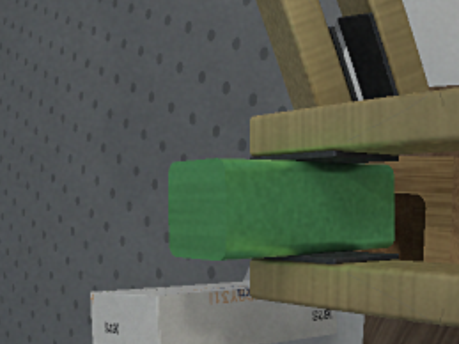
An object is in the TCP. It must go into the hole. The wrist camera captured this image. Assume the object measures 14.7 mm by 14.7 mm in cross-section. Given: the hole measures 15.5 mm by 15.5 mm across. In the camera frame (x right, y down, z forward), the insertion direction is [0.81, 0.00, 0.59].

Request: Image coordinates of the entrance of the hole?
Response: (392, 234)

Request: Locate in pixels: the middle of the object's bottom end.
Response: (363, 206)

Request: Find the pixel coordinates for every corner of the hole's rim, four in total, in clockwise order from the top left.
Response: (363, 191), (426, 194), (422, 279), (360, 270)

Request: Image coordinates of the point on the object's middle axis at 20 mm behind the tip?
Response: (280, 207)

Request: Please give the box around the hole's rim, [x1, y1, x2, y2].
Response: [360, 191, 426, 279]

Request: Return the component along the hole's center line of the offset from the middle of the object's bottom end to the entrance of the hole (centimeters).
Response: 0.9 cm

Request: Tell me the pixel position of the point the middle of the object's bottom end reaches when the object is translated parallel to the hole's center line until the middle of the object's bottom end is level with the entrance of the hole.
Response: (394, 206)

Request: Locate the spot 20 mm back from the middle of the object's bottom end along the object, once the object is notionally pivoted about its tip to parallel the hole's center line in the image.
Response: (279, 206)

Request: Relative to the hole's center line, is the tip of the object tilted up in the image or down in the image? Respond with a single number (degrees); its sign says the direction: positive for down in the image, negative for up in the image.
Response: -1

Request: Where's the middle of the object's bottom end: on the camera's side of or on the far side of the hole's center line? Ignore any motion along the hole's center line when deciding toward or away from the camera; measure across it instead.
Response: Camera's side

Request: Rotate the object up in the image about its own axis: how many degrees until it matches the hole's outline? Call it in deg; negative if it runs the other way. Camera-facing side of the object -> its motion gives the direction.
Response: -3

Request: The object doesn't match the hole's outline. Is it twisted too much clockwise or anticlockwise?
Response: anticlockwise

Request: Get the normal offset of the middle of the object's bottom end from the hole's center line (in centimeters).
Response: 0.5 cm
